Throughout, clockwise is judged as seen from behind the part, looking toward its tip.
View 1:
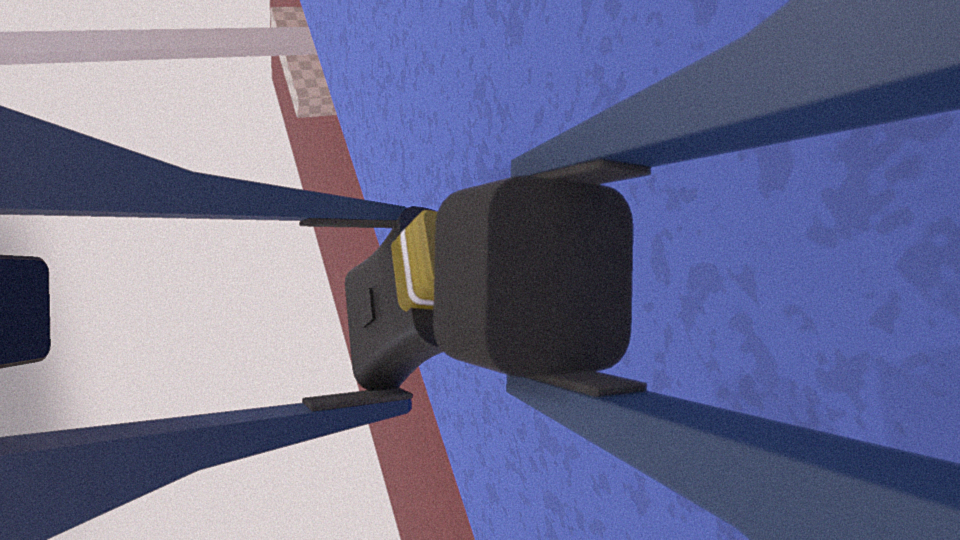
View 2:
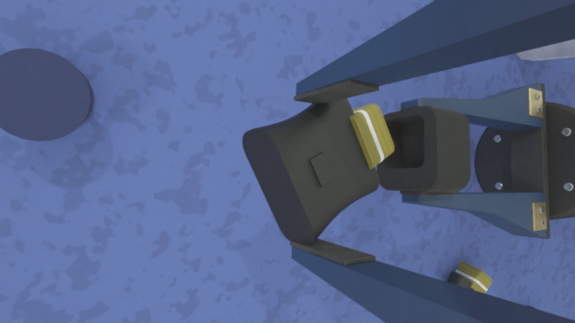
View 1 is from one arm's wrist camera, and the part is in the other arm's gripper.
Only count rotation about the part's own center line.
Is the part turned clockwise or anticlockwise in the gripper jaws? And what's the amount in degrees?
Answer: anticlockwise, 8 deg
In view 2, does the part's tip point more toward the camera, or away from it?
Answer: away
